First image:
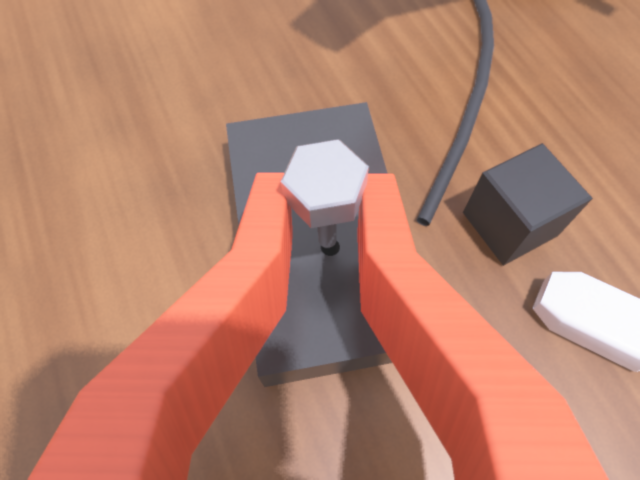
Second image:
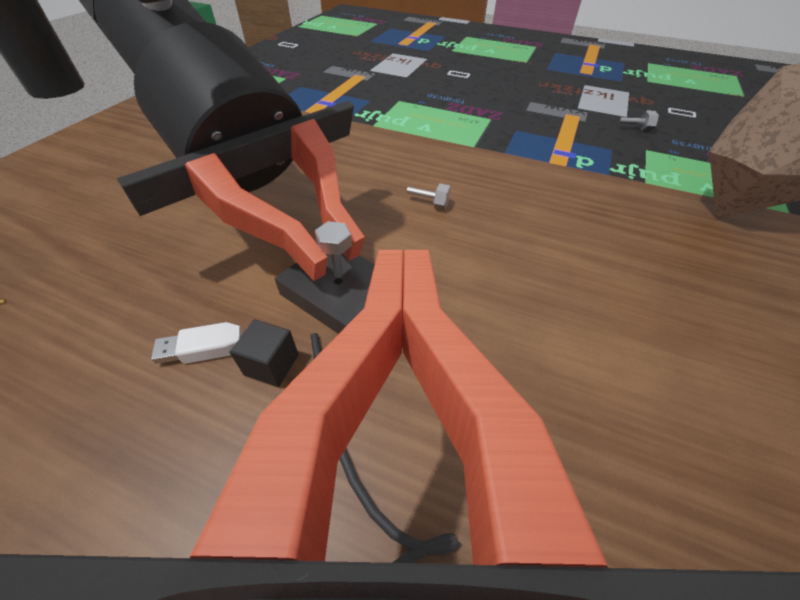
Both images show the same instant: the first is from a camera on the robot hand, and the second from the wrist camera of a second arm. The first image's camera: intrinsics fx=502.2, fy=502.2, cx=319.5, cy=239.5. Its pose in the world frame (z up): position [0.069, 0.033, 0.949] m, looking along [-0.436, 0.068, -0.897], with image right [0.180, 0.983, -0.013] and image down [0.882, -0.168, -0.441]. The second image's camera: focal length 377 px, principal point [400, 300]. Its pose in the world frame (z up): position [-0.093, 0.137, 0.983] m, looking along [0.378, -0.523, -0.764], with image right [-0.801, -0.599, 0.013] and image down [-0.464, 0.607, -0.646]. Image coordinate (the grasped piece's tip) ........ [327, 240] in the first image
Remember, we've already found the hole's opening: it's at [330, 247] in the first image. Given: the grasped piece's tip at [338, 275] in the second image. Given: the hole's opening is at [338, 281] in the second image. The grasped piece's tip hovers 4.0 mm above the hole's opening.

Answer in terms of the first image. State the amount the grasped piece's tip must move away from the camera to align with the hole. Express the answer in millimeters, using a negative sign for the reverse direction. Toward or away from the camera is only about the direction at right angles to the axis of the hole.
0.0

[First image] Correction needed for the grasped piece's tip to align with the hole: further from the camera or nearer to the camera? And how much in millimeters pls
0.0 mm

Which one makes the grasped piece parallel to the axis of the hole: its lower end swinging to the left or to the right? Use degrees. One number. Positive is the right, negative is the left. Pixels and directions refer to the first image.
-1.0

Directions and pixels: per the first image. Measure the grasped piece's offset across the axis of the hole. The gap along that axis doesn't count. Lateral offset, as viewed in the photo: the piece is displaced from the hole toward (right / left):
Left

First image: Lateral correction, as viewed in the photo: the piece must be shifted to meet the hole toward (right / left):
Right
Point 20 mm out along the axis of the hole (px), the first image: [330, 208]
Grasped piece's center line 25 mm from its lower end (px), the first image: [325, 185]
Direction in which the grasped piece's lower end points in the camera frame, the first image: [0.03, 0.45, 0.89]
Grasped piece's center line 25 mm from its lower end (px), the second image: [333, 239]
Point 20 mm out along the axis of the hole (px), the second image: [333, 253]
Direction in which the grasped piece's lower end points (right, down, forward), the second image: [-0.03, 0.65, 0.76]
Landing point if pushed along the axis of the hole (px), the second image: [339, 280]
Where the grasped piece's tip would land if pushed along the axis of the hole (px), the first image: [327, 247]
